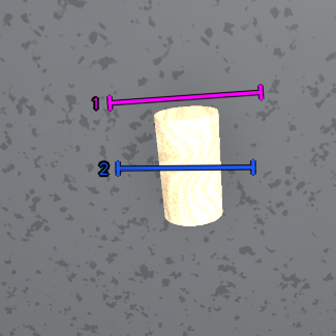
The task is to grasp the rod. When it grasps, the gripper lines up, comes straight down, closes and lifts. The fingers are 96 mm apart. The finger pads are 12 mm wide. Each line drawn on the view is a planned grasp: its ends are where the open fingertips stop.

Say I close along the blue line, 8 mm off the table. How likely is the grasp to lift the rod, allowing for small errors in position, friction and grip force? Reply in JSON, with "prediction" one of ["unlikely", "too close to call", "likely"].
{"prediction": "likely"}
